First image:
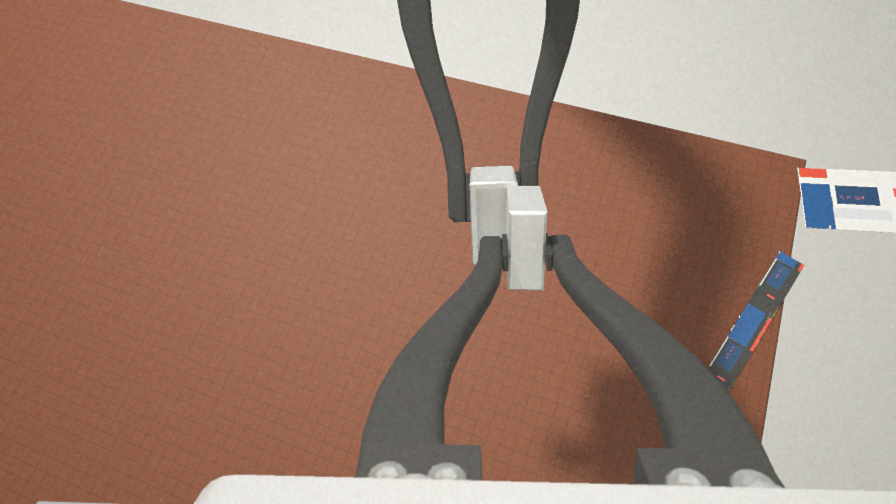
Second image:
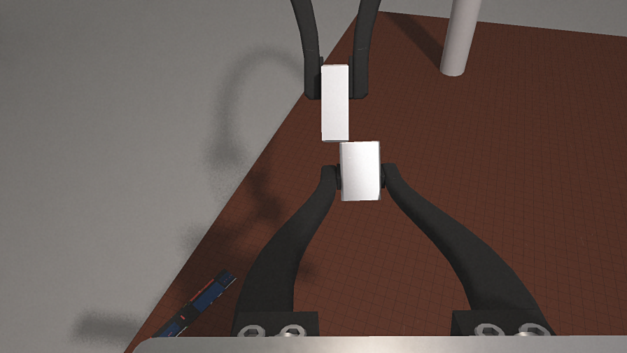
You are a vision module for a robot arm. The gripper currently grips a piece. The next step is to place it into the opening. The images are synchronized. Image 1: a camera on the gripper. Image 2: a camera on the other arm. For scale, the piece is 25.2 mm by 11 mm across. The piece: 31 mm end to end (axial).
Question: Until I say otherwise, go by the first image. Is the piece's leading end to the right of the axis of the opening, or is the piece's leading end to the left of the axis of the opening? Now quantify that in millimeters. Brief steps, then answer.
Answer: Leading end at (522, 220), opening at (494, 224)
Gap along the axis ≈ 0.5 mm
Pushed straight in, it lands at (521, 220)
Its miss has a component of 27.9 px to the right
Scale that way ≈ 2.86 px/mm
Offset = 27.9 / 2.86 = 9.8 mm
Final answer: 9.8 mm right

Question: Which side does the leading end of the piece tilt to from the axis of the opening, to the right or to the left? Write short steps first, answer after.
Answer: Leading end at (522, 220)
30 mm back along its center line: (526, 251)
If it were straight, that would be at (529, 252)
The difference has a component of 3.0 px to the left
At about 3.39 px/mm, that's 3.0 / 3.39 = 0.9 mm
Its back end leans asin(0.9 / 30) = 2° that way, so its leading end points to the right
Final answer: right

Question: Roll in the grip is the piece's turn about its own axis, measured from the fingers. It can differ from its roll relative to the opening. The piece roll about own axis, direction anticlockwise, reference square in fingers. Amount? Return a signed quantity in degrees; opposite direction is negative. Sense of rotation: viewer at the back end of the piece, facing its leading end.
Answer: -2

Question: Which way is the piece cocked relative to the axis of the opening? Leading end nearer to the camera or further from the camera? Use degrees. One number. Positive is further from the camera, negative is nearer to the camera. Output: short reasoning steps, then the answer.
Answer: If it were straight, the piece would be seen about 19° from end-on
It's seen about 18° from end-on
Its back end leans 19 - 18 = 1° nearer to the camera, so its leading end points further from the camera
Final answer: +1

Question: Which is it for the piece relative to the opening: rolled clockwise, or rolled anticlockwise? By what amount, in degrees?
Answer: 2° clockwise

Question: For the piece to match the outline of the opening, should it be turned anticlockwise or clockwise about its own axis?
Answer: anticlockwise

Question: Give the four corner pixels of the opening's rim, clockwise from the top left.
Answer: (475, 188), (511, 187), (512, 259), (478, 260)

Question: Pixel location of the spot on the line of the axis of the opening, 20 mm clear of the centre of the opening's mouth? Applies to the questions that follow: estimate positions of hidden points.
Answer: (496, 245)

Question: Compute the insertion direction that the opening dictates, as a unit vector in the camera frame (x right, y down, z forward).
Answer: [0.05, -0.37, 0.93]

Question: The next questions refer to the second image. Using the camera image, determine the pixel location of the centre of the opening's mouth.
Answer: (357, 142)

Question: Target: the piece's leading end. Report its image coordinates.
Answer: (336, 142)

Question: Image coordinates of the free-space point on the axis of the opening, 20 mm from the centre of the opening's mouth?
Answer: (356, 97)

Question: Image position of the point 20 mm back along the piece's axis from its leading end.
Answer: (336, 96)

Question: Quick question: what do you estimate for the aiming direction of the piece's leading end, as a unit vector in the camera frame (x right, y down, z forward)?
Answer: [0.01, 1.00, 0.09]

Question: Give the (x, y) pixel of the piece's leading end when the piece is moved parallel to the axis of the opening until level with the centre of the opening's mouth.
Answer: (336, 143)

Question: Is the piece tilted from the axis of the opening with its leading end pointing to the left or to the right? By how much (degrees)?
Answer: 2° left

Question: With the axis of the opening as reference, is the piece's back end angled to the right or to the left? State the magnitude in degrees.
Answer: 2° right

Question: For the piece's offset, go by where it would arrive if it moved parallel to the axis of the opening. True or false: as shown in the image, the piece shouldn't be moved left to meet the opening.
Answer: True
